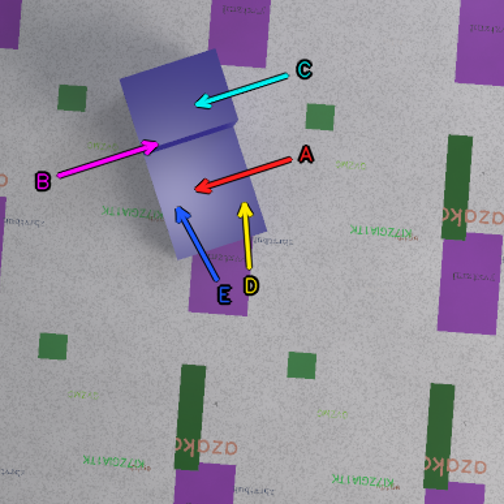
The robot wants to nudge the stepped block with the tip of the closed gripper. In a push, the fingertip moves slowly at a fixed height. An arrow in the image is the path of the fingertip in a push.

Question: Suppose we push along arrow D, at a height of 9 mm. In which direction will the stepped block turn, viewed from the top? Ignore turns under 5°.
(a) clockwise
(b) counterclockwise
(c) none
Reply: b
